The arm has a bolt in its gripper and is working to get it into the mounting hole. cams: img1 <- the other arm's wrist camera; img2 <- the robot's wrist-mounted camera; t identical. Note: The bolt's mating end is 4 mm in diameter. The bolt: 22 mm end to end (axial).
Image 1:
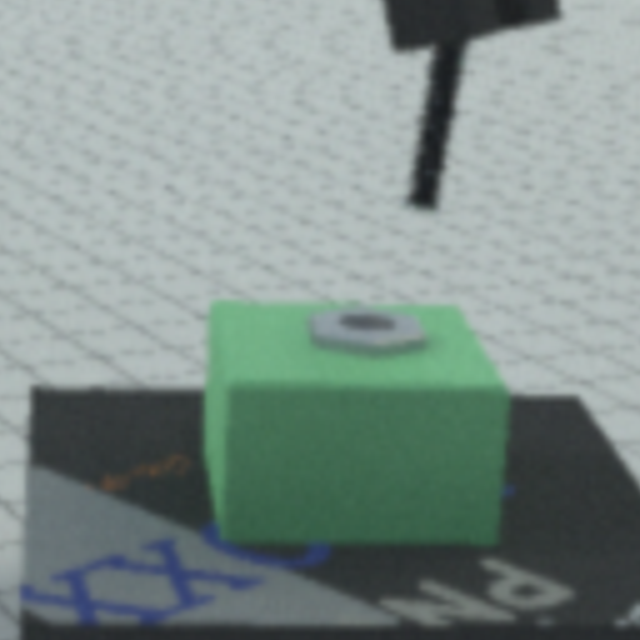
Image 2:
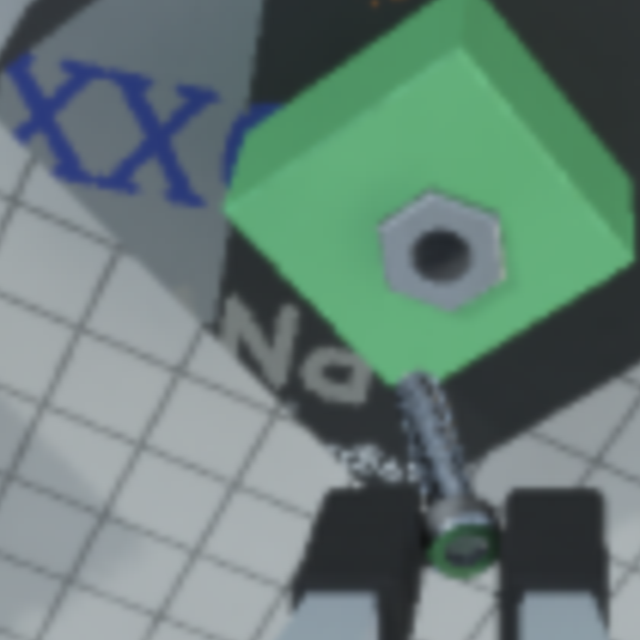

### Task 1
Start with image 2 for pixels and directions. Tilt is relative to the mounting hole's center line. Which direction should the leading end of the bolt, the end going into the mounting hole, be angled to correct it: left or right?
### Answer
right
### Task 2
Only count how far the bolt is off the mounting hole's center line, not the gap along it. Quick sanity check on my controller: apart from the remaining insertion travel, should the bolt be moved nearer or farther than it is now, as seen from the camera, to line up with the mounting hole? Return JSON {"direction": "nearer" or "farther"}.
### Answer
{"direction": "nearer"}
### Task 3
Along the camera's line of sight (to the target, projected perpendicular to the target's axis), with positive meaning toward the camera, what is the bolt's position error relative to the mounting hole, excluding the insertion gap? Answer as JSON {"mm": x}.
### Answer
{"mm": -5.8}
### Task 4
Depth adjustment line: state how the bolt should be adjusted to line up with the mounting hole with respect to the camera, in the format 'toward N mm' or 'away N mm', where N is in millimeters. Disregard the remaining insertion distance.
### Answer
toward 5.8 mm
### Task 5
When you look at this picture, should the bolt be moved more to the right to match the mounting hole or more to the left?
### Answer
right
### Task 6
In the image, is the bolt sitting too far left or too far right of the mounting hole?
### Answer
Left
